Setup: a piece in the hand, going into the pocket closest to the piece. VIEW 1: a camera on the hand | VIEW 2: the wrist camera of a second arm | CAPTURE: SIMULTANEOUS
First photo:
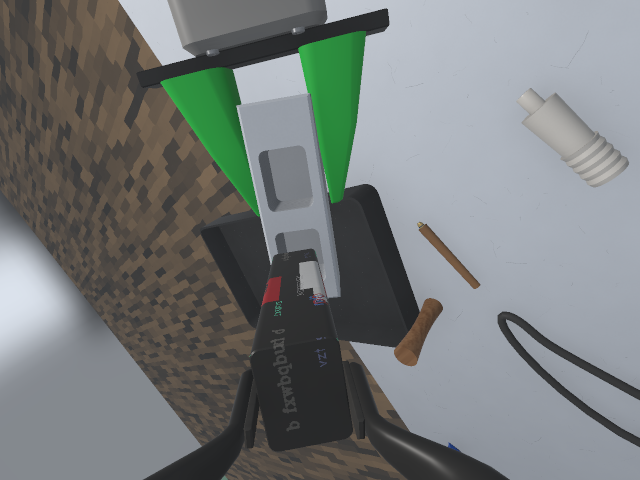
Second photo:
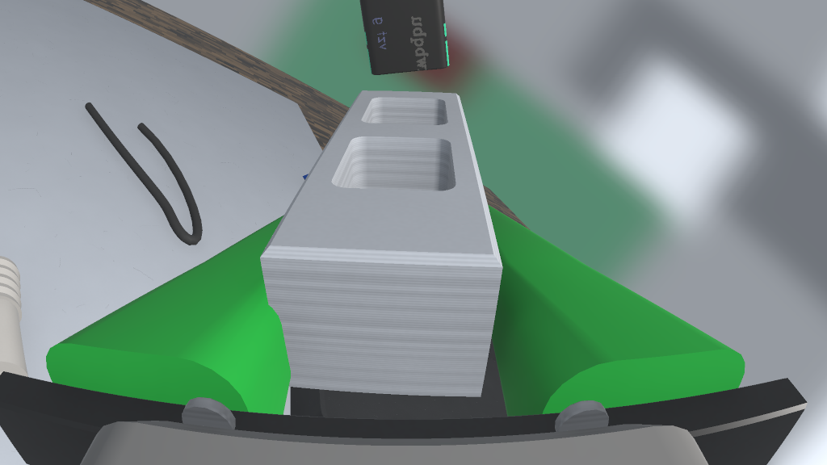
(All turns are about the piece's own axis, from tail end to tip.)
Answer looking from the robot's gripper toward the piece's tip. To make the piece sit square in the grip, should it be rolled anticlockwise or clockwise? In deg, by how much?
clockwise, 7.2°
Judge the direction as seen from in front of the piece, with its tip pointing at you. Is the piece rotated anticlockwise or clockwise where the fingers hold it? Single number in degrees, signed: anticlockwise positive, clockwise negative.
-7.2
